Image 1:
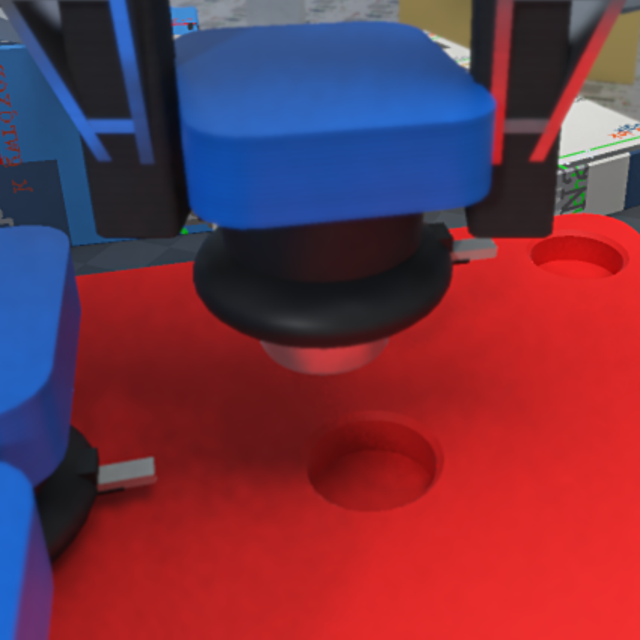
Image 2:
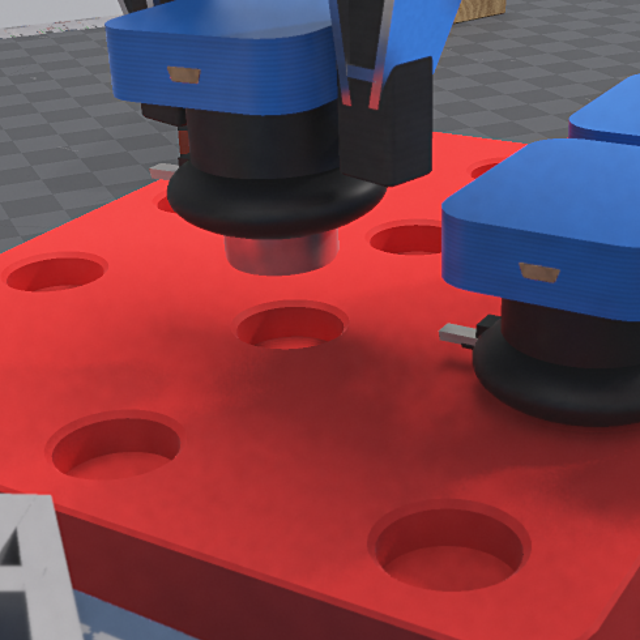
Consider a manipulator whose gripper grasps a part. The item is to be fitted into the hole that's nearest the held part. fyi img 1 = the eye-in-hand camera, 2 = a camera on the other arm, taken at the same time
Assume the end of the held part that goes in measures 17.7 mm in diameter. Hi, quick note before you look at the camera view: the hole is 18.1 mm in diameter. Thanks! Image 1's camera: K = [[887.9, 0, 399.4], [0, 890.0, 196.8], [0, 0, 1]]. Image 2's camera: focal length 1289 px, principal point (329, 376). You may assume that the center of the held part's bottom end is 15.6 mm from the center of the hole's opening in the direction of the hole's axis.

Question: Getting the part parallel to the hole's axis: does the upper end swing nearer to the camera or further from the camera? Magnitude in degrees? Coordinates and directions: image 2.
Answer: 1° nearer
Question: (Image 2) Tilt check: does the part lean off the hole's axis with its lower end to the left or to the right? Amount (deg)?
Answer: 1° right
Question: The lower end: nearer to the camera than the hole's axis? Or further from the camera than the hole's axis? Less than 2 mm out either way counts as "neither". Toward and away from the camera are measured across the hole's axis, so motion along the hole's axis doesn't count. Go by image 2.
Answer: Nearer
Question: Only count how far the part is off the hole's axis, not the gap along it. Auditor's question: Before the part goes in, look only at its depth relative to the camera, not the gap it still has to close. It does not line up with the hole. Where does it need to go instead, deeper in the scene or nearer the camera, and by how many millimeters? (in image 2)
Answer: Deeper in the scene, 9 mm
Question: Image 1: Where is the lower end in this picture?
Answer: (325, 336)
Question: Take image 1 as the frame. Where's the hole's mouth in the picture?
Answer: (371, 457)
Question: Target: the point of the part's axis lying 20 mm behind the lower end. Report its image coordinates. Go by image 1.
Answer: (323, 205)
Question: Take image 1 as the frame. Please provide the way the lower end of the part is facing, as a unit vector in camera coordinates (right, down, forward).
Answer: [-0.02, 0.90, 0.43]
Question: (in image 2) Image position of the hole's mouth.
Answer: (289, 323)
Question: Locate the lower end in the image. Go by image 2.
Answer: (282, 256)
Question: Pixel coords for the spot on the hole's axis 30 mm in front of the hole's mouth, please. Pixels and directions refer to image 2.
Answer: (280, 149)
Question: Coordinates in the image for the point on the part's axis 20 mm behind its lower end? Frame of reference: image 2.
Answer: (273, 130)
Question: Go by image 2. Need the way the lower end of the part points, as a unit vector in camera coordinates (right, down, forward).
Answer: [0.05, 0.90, 0.44]
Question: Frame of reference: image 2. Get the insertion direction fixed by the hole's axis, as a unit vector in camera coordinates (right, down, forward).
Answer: [0.03, 0.89, 0.45]
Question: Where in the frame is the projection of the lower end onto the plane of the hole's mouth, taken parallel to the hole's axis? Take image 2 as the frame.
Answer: (287, 346)
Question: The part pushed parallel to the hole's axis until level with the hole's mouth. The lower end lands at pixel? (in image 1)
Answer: (329, 427)
